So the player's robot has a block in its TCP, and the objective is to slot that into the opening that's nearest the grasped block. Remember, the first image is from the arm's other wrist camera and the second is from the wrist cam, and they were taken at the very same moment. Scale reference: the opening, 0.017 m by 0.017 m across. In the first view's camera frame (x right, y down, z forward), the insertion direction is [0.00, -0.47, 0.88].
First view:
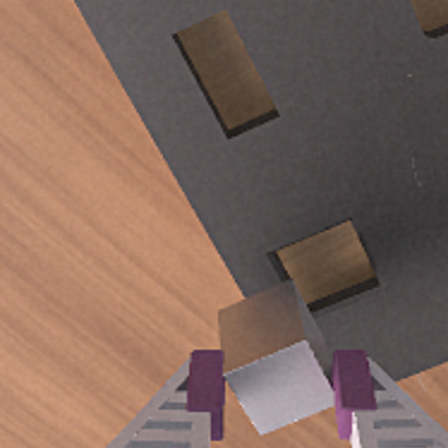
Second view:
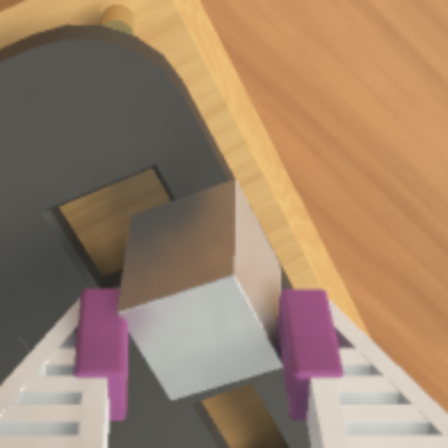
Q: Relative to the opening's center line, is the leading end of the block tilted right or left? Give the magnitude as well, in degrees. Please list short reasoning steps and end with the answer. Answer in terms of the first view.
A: Leading end at [271, 324]
20 mm back along its center line: [282, 386]
If it were straight, that would be at [274, 389]
The difference has a component of 8.2 px right
At about 5.66 px/mm, that's 8.2 / 5.66 = 1.4 mm
Its back end leans asin(1.4 / 20) = 4° that way, so its leading end points left
=> left, 4°
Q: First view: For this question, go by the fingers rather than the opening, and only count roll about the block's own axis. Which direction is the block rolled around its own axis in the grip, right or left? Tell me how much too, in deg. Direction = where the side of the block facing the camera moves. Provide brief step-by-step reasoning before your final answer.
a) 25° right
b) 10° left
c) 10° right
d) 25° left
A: Across its leading end, its midline runs from [235, 340] to [308, 308]
Square in the fingers, that would run from [231, 326] to [311, 322]
So it's rolled about 25° left
=> d
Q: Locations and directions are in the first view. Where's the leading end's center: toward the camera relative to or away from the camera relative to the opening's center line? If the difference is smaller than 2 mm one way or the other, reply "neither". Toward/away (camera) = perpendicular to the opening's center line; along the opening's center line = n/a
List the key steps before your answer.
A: The first view: leading end at [271, 324], opening at [327, 272]
The second view: leading end at [206, 239], opening at [126, 236]
Let g be the gap along the axis, d the offset away from the first view's camera, and s the offset to the right in the first view
s ≈ -12.2 mm
In the first view it looks 8.5 mm out along the axis: 0.53 g + 0.84 d + 0.06 s = 8.5
In the second view it looks 0.1 mm out along the axis: 0.57 g - 0.81 d + 0.13 s = 0.1
Solving: g = 9.8 mm, d = 4.8 mm
=> away
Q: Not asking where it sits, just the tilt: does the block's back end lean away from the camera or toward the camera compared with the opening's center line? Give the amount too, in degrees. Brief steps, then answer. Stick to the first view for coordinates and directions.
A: If it were straight, the block would be seen about 35° from end-on
It's seen about 34° from end-on
Its back end leans 35 - 34 = 1° toward the camera, so its leading end points away from the camera
=> toward, 1°
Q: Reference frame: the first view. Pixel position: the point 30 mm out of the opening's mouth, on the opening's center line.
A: [341, 363]
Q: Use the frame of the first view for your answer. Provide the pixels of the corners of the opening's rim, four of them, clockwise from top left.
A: [272, 255], [350, 222], [381, 287], [306, 317]
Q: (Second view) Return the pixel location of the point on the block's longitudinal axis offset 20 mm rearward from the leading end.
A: [201, 335]
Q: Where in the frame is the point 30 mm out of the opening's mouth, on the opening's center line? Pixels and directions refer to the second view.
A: [121, 371]
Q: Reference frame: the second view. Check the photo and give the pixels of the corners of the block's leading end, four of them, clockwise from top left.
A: [131, 214], [236, 178], [280, 264], [178, 296]
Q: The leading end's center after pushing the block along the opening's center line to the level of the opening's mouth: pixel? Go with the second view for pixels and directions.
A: [203, 201]
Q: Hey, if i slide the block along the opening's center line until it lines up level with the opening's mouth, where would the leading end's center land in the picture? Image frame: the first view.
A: [270, 297]
